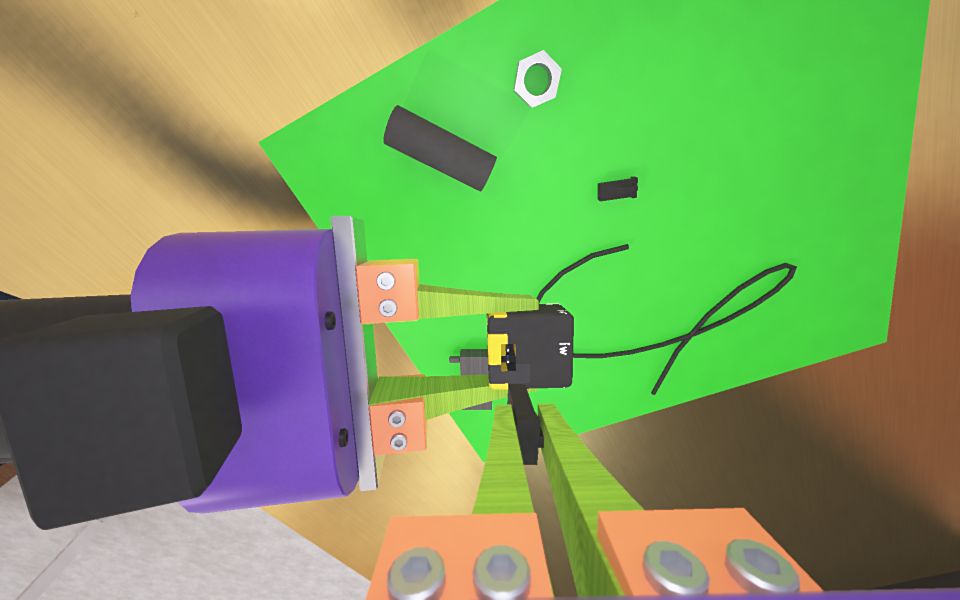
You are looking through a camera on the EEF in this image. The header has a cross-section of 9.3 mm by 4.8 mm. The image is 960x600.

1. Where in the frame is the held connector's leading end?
(515, 399)

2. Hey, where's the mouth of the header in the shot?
(508, 357)

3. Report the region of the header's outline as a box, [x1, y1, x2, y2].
[500, 343, 515, 371]

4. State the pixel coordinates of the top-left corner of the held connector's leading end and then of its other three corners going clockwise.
(508, 383), (525, 383), (522, 415), (506, 414)

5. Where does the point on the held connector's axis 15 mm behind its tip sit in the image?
(524, 430)

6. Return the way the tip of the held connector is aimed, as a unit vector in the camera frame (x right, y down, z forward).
[-0.03, -0.19, 0.98]

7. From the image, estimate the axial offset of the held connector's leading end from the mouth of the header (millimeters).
21.0 mm

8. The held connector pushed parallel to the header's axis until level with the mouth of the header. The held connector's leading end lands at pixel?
(509, 369)

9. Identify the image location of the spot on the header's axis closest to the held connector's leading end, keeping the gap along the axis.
(514, 385)

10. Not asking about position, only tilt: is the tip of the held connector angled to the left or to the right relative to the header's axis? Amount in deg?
Left, 1°

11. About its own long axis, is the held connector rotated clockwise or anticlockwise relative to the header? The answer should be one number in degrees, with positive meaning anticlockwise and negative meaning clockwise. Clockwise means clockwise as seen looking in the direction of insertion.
-4

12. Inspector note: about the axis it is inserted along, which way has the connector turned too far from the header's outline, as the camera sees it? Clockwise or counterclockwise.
clockwise

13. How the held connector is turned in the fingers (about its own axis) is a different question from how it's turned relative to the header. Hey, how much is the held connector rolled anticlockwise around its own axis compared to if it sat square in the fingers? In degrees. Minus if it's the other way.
-4

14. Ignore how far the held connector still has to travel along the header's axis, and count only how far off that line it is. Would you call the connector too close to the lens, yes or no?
No

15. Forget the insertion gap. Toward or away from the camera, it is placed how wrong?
Too far away from the camera
